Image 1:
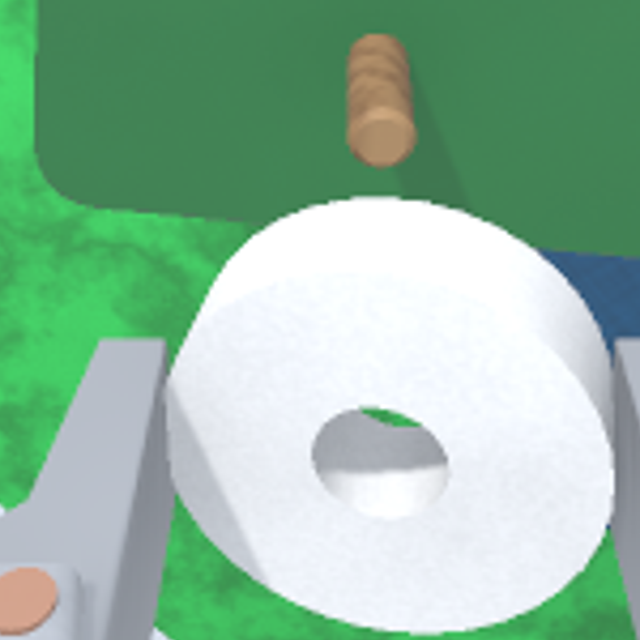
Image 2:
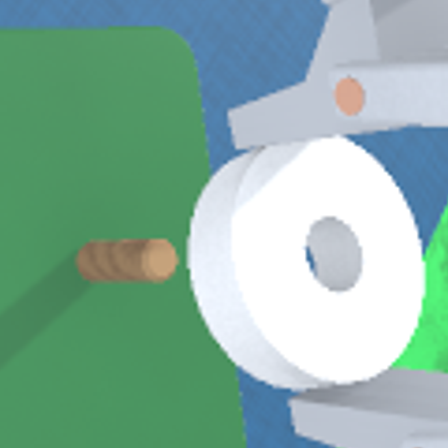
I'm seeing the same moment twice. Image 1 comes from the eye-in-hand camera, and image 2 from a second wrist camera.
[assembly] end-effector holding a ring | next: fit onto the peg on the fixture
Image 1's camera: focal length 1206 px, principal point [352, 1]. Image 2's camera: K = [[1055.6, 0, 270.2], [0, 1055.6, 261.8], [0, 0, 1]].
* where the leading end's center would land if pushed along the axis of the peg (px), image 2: [147, 269]
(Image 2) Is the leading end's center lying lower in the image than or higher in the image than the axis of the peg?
lower
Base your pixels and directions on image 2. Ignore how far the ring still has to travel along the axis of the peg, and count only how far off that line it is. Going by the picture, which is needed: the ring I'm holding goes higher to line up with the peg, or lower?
higher
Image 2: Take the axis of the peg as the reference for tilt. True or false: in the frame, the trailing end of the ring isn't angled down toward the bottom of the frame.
True
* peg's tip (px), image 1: [382, 142]
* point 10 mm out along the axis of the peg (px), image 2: [197, 259]
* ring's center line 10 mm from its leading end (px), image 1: [381, 457]
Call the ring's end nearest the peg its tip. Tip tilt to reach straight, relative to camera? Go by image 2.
3° toward the camera.
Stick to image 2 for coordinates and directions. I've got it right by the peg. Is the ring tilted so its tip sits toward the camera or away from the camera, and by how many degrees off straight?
Tip away from the camera, 3°
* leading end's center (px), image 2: [288, 268]
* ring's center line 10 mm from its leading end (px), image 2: [331, 255]
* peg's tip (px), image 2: [162, 259]
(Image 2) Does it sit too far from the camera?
No.
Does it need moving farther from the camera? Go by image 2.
Yes.
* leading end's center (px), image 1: [400, 376]
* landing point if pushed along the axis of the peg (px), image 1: [388, 169]
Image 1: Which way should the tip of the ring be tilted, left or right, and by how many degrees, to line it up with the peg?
Left, 11 degrees
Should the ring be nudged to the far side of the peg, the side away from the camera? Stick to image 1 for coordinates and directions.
No
